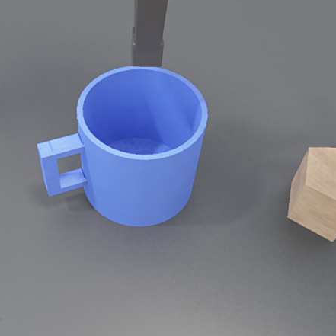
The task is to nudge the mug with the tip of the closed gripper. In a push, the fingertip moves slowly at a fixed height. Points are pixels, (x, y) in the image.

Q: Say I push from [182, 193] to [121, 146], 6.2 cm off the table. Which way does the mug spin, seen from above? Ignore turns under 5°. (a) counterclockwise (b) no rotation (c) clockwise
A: c
